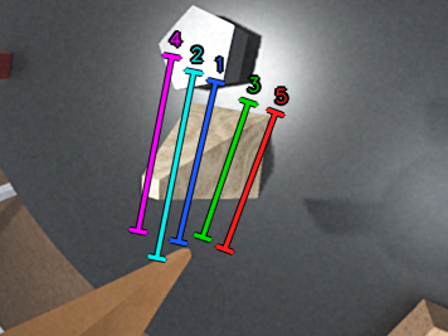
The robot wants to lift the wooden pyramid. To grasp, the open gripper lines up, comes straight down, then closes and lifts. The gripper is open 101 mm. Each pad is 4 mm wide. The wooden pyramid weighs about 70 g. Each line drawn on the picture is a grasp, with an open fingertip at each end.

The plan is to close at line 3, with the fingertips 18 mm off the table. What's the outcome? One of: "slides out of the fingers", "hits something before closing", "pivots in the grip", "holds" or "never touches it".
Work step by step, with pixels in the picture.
Open fingertips: (202, 237) and (248, 102)
Way in: clear.
The fingers overlap it by 62 mm from their tips.
Width at the pads: 48 mm
Once gripped, the pads press on it about 20° from head-on.
Weight: about 70 g
Center of mass: (208, 157), 10 mm horizontally from the middle of where it's gripped
The pads can hold that.
Answer: holds
